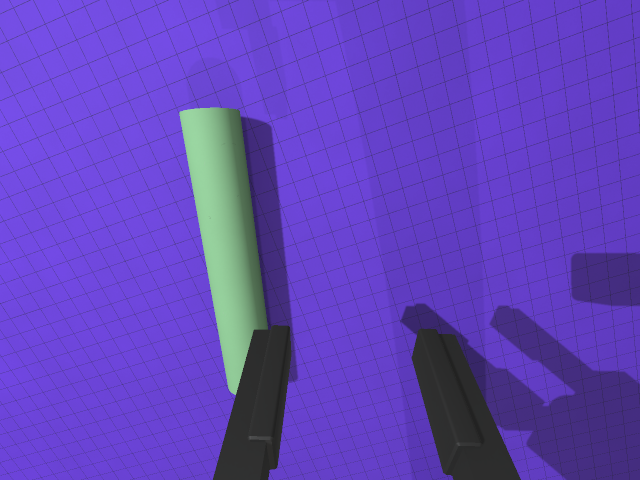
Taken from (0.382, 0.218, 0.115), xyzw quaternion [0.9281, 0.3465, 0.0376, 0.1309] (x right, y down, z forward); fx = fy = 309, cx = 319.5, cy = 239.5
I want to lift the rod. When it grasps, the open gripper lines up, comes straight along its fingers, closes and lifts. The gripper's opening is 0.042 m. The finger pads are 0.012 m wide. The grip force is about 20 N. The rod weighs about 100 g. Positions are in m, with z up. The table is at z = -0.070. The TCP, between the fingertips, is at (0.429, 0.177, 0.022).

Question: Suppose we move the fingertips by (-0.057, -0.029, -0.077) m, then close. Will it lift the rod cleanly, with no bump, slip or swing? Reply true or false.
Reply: true

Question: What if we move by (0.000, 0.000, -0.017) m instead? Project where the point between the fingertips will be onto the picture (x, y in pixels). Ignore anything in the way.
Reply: (348, 317)

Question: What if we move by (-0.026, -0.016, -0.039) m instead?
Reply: (279, 281)

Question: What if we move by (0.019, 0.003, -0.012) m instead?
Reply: (391, 345)

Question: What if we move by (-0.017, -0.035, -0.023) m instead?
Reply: (262, 340)
